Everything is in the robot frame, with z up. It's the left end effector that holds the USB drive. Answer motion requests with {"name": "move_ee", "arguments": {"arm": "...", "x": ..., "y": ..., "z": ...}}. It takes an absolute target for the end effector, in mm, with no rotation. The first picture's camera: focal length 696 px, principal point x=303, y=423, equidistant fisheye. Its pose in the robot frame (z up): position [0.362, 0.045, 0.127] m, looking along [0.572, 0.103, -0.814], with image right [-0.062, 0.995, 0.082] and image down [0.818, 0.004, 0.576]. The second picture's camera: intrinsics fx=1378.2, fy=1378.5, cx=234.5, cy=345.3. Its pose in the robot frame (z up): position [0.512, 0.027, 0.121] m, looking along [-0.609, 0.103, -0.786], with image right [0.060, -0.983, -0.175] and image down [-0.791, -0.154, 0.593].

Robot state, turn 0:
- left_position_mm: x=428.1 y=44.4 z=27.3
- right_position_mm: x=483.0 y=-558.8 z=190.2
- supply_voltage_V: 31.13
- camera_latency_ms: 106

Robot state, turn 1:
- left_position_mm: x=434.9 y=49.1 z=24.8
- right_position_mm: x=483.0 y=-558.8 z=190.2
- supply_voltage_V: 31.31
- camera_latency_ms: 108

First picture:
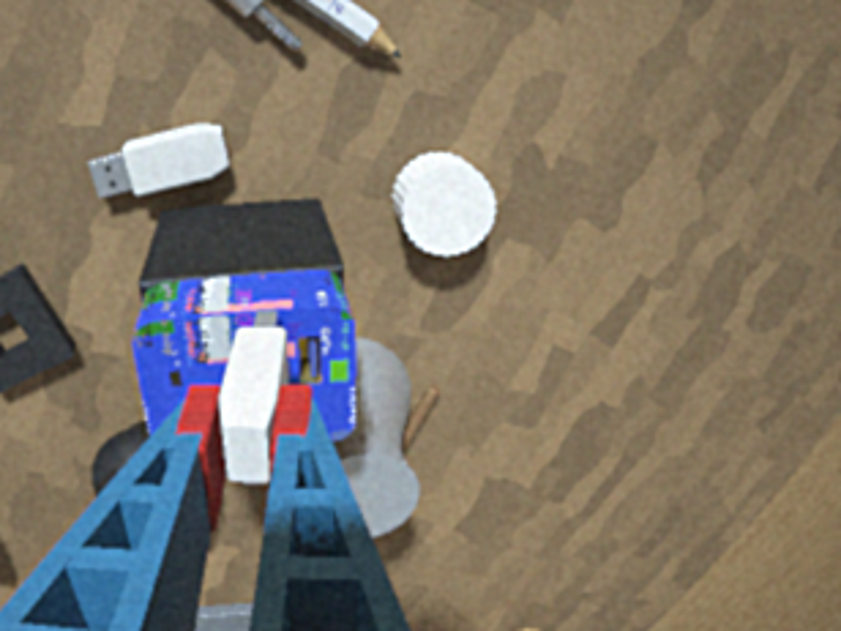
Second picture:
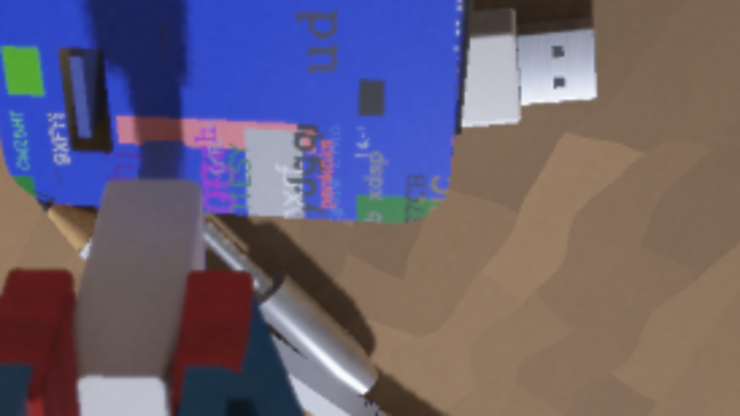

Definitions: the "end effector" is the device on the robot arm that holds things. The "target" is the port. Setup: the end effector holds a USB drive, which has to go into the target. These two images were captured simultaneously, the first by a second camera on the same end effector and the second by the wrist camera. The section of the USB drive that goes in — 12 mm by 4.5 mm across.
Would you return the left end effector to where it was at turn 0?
{"name": "move_ee", "arguments": {"arm": "left", "x": 428.1, "y": 44.4, "z": 27.3}}
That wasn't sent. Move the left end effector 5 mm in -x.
{"name": "move_ee", "arguments": {"arm": "left", "x": 429.9, "y": 49.1, "z": 24.8}}
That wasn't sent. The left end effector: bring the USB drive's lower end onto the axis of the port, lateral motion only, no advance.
{"name": "move_ee", "arguments": {"arm": "left", "x": 442.9, "y": 58.9, "z": 24.8}}
